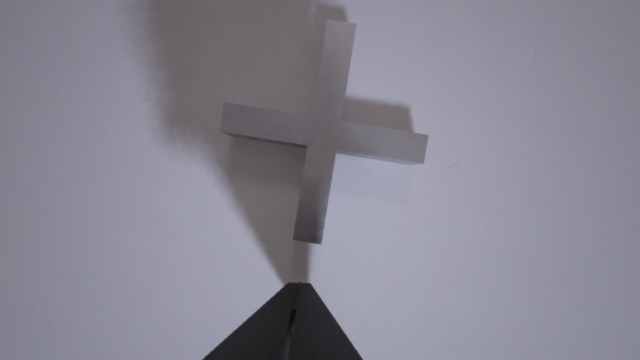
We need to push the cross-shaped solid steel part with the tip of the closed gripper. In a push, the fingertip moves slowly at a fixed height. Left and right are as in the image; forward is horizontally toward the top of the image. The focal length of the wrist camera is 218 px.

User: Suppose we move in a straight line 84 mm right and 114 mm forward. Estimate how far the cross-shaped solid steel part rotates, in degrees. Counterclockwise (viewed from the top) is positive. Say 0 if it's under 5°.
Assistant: 49

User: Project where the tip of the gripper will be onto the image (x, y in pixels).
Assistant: (447, 93)

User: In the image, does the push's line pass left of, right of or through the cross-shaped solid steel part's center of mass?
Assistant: Right of it

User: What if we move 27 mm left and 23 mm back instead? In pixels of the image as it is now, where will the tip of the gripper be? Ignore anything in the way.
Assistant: (252, 332)

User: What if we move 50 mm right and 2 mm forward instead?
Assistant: (386, 290)

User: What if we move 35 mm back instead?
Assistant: (299, 353)
